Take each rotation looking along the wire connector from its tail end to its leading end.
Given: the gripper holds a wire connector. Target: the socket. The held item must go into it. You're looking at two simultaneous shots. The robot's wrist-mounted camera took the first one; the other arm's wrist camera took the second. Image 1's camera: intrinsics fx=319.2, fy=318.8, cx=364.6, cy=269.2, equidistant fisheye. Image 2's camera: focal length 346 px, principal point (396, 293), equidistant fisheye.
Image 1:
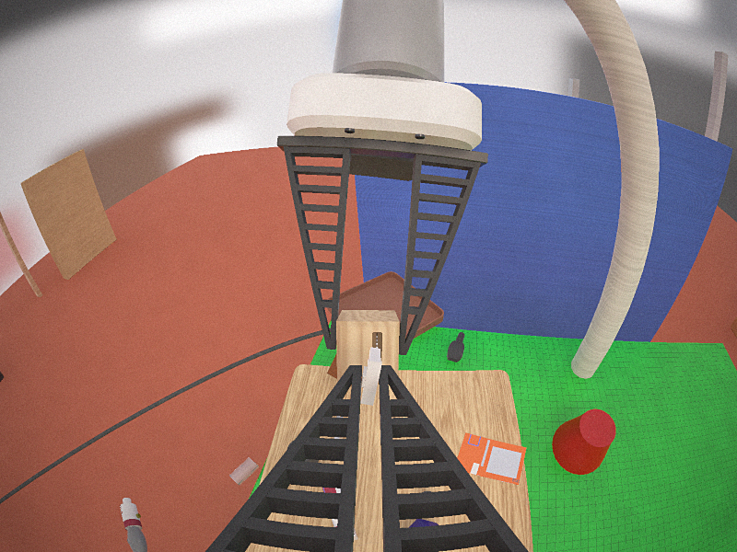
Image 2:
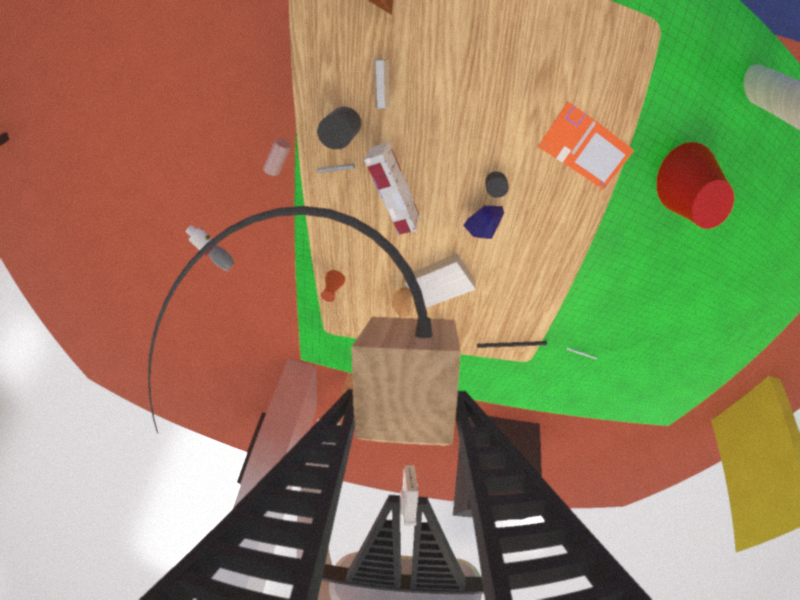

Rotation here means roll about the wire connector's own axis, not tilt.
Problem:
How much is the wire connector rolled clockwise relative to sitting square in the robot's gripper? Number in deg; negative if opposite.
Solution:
+10

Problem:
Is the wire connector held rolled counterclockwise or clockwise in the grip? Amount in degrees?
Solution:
clockwise, 10°
